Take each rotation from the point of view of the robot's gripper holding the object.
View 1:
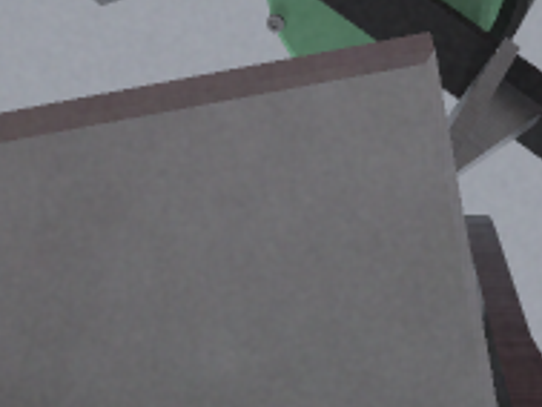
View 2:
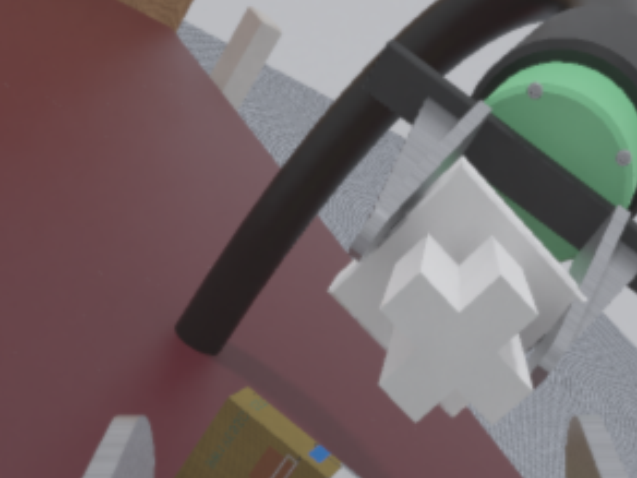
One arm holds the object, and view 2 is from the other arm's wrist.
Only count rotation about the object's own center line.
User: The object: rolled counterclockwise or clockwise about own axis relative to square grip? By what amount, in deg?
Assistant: 12° counterclockwise
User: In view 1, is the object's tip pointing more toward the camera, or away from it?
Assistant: Away
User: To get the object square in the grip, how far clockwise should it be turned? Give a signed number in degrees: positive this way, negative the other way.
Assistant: 12
